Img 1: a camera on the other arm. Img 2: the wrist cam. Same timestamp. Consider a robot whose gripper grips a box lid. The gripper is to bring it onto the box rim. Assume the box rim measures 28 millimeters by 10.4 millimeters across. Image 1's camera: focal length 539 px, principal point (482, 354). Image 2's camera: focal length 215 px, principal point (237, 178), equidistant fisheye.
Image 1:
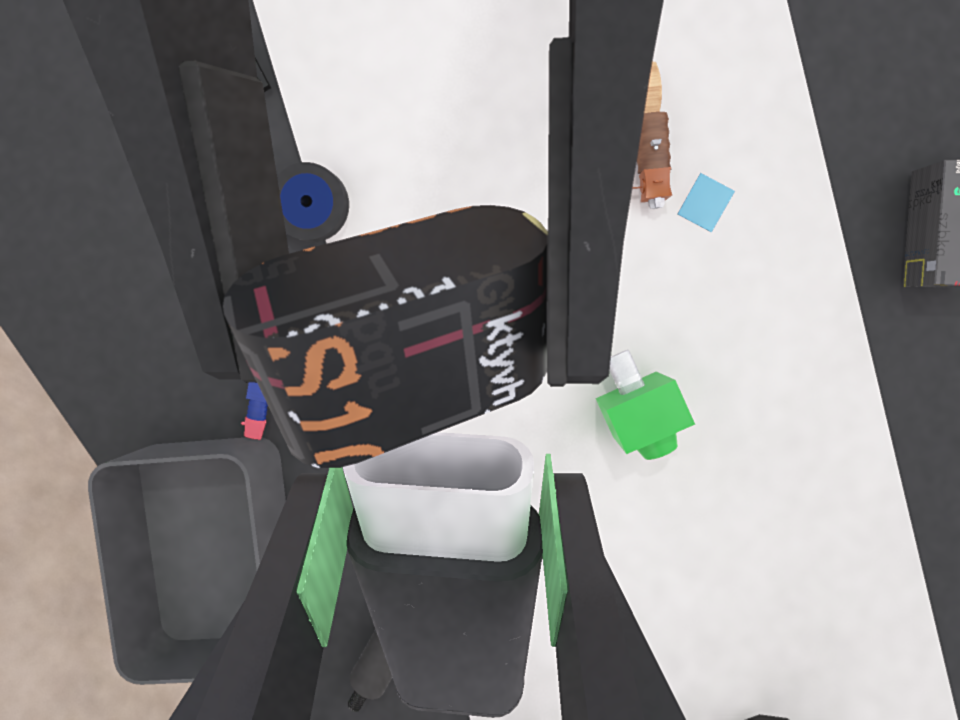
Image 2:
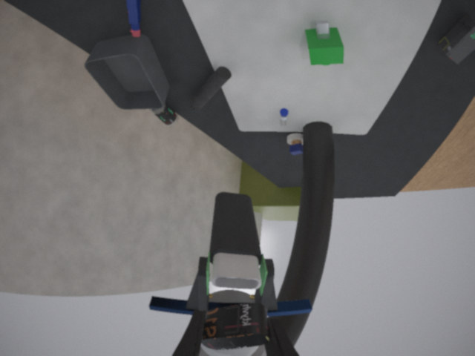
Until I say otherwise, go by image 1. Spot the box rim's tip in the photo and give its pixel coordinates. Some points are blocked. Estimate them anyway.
(438, 460)

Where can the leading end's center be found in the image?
(420, 391)

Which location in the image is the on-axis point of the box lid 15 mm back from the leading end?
(398, 287)

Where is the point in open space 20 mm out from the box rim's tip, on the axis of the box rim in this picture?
(428, 360)

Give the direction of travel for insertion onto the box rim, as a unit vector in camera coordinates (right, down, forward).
[0.00, 0.74, 0.68]

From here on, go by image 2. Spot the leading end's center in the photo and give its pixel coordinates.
(235, 312)

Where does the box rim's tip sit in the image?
(236, 283)

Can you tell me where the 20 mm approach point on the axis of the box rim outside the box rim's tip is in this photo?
(238, 313)

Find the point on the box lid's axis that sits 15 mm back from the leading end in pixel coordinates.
(234, 337)

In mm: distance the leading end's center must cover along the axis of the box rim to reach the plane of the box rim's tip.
17.9 mm

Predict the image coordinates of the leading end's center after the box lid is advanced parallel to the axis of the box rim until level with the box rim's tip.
(234, 286)

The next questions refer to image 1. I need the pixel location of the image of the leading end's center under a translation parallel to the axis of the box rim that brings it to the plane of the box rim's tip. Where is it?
(430, 479)

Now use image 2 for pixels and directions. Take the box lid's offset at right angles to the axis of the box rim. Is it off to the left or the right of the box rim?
left

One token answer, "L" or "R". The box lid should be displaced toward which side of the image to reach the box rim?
R

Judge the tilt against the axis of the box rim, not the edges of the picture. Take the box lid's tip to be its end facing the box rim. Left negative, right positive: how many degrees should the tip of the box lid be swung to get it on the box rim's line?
-4°

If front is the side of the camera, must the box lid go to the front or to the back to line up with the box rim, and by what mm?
To the front, 3.2 mm.

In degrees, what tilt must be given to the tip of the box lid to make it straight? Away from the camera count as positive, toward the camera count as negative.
-2°

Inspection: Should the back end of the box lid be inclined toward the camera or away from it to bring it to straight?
The back end should be inclined 2° away from the camera.

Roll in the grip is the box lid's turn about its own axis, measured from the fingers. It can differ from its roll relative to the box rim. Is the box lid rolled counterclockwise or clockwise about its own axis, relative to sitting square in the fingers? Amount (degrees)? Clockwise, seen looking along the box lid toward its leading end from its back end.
counterclockwise, 30 degrees

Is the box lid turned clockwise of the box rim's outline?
No.

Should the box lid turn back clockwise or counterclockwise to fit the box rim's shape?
clockwise

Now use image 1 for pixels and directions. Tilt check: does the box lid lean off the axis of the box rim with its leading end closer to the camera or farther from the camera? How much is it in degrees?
closer, 2 degrees

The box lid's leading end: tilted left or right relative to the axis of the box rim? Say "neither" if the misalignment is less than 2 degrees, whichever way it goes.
right

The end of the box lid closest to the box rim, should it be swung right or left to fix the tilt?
It should be swung left.
